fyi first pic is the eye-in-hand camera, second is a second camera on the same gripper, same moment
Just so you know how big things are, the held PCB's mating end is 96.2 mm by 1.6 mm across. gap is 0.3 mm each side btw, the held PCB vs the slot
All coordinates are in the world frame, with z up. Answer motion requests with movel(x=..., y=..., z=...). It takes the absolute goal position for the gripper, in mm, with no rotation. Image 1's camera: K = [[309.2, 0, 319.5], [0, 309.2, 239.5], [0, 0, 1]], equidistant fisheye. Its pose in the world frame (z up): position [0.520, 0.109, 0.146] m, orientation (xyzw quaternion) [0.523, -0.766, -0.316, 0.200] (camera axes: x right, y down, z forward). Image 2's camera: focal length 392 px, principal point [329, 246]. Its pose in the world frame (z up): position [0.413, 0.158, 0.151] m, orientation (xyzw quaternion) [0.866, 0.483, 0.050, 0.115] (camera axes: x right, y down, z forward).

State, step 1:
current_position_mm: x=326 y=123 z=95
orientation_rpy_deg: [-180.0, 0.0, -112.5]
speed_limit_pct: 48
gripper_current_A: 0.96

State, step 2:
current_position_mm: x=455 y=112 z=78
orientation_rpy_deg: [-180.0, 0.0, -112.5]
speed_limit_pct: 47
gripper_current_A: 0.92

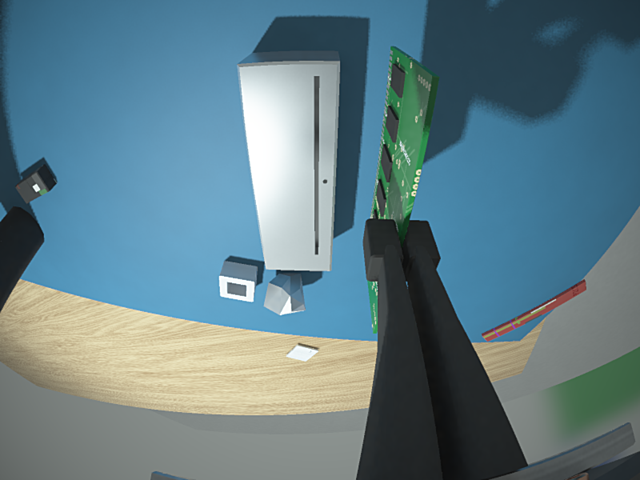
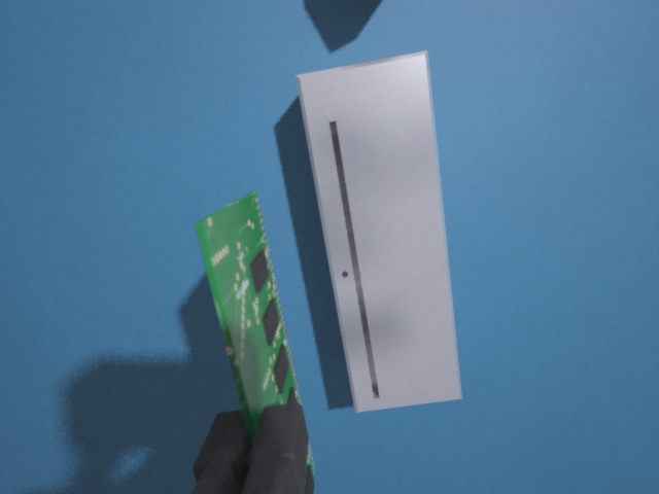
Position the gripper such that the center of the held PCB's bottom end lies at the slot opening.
movel(x=450, y=141, z=64)
